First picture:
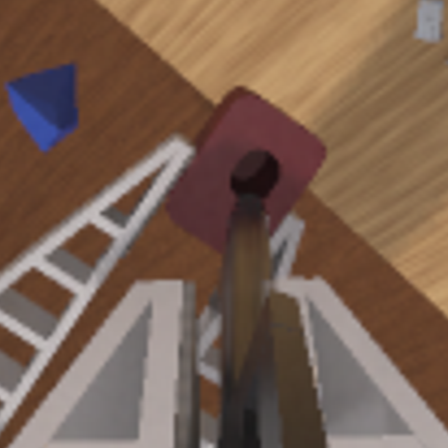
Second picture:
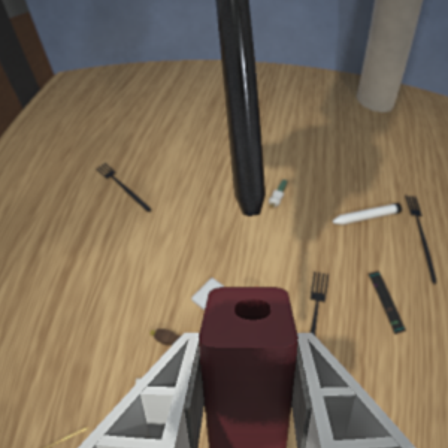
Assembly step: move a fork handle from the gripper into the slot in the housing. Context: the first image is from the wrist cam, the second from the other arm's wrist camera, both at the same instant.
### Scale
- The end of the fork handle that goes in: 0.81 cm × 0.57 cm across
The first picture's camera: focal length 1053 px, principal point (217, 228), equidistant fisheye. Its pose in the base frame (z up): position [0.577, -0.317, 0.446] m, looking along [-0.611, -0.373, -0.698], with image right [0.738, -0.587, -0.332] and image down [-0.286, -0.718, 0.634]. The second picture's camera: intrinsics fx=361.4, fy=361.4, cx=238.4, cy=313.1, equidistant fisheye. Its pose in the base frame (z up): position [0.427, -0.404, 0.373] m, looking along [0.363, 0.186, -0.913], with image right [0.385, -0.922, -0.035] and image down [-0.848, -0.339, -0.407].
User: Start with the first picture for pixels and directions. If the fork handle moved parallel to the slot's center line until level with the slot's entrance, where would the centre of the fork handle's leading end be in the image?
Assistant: (240, 193)

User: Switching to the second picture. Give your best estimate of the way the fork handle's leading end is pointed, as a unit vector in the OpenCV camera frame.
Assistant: [0.09, 0.88, 0.47]

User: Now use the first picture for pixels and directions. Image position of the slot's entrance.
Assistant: (255, 176)

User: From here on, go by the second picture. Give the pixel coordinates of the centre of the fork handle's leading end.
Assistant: (251, 213)

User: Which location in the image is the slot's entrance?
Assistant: (252, 308)

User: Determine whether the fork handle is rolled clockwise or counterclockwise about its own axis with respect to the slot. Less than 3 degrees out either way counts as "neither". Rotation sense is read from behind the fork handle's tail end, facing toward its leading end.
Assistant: Counterclockwise

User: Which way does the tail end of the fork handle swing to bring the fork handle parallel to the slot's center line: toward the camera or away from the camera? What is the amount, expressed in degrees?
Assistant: Toward, 0.1 degrees

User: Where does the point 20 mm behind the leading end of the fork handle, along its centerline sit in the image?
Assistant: (243, 115)

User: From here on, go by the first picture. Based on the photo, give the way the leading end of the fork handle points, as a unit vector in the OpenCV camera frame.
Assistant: [0.03, -0.14, 0.99]

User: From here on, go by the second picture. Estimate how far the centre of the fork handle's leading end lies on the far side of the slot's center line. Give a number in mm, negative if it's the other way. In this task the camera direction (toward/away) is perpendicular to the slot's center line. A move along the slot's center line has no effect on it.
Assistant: -4.5

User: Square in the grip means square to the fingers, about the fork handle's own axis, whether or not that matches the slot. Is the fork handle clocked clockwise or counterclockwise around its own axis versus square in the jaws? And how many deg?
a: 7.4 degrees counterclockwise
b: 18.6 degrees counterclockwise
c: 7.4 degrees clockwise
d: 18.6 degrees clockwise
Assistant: d

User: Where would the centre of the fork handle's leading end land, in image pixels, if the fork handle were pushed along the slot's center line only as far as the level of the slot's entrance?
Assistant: (250, 318)

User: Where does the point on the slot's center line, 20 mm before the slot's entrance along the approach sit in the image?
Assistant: (253, 228)

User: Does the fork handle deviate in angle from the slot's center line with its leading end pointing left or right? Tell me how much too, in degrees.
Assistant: Right, 4.3 degrees

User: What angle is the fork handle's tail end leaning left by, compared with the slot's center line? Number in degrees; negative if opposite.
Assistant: 4.3

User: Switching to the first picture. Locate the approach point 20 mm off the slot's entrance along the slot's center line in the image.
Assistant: (262, 191)

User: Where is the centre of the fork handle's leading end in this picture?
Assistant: (247, 214)
